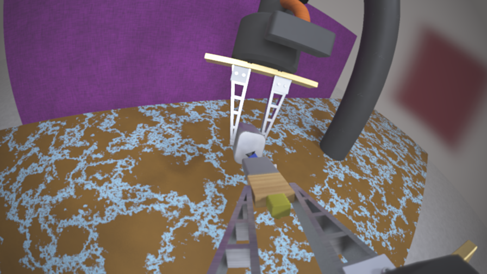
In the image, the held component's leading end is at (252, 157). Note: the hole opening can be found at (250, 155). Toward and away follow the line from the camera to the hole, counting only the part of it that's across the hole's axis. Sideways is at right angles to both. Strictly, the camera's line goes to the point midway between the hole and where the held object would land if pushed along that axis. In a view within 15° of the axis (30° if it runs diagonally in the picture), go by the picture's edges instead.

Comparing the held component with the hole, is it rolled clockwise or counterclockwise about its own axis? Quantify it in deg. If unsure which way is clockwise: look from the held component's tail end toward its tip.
Hard to tell from this view: probably between 10° clockwise and 19° counterclockwise. I'd look again from closer, or from another side.

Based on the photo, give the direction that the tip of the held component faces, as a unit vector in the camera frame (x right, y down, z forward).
[-0.13, -0.22, 0.97]

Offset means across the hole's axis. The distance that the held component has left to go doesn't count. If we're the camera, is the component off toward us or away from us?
toward us

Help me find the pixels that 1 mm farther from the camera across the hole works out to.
1.0

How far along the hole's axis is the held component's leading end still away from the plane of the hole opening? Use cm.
Can't tell exactly at this size: roughly 1.70 to 3.80 cm. A closer look would settle it.

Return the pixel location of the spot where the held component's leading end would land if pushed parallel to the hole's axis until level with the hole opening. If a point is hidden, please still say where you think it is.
(249, 150)
